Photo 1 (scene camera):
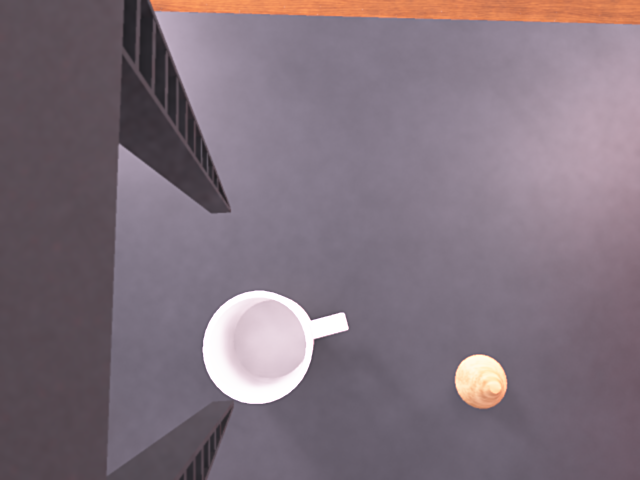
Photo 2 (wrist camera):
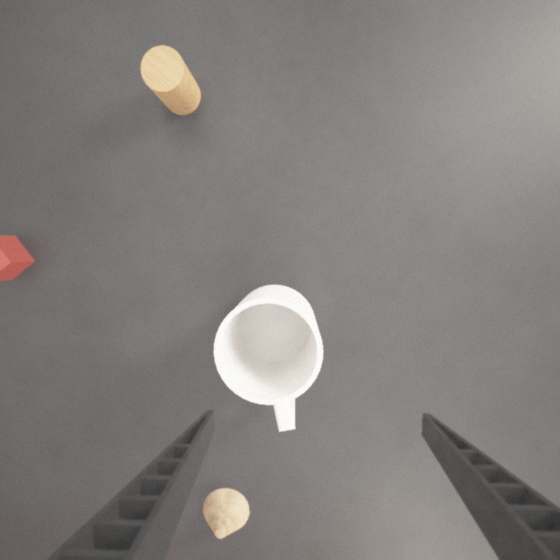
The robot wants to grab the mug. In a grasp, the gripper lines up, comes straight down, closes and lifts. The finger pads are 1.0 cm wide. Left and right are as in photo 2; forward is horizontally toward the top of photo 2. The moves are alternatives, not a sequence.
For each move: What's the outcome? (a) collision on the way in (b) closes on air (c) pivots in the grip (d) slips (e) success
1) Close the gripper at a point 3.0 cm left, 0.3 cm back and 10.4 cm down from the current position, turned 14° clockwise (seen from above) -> e
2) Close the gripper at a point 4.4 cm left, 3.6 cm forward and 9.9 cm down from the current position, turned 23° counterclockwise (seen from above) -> b
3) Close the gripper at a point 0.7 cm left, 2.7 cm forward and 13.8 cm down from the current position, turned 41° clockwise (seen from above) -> d
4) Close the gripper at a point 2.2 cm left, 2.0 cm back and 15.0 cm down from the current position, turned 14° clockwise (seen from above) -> a
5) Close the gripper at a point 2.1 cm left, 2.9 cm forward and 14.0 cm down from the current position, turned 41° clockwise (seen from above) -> a
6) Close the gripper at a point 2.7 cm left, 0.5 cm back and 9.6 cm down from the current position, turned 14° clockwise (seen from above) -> b
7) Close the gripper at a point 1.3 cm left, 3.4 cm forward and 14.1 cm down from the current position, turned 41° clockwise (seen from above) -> d
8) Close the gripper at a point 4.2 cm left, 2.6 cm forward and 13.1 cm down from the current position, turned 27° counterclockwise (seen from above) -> d
